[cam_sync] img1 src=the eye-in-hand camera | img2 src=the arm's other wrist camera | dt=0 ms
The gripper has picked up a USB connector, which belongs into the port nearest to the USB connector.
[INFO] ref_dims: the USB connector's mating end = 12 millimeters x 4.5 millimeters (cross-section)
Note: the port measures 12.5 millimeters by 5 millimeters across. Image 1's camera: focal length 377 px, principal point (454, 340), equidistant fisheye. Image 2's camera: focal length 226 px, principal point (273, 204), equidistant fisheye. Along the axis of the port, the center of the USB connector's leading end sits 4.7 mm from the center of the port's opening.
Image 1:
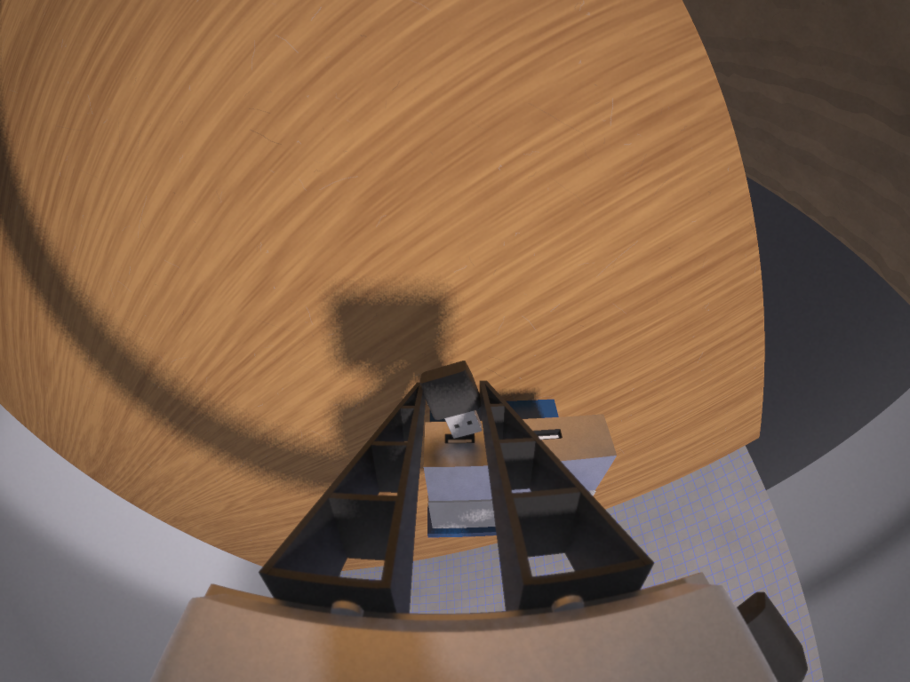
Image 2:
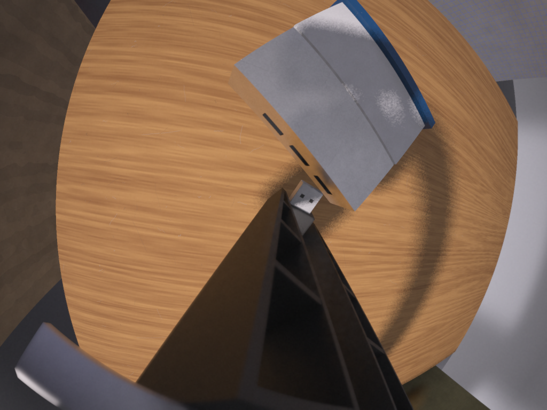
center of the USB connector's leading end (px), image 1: (467, 431)
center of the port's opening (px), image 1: (459, 438)
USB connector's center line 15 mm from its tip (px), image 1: (455, 402)
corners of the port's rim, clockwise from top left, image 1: (444, 433), (474, 433), (475, 443), (444, 443)
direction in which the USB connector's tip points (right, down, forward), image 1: [0.33, 0.87, 0.37]
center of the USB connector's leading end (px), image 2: (312, 186)
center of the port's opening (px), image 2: (322, 185)
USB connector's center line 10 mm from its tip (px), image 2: (300, 203)
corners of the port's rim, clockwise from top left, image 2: (313, 175), (317, 175), (332, 195), (327, 193)
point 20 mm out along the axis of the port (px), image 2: (294, 214)
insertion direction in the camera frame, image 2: [0.71, -0.70, 0.08]
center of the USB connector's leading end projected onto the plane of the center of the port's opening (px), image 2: (319, 180)
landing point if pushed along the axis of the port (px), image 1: (467, 438)
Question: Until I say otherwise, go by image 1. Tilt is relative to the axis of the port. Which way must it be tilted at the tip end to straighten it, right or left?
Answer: left
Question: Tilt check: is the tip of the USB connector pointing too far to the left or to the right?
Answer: right
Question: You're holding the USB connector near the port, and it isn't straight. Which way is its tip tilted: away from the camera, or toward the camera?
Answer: toward
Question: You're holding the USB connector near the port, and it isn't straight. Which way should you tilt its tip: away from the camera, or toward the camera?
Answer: away
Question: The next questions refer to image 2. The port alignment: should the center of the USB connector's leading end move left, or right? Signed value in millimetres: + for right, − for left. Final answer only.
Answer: 2.9
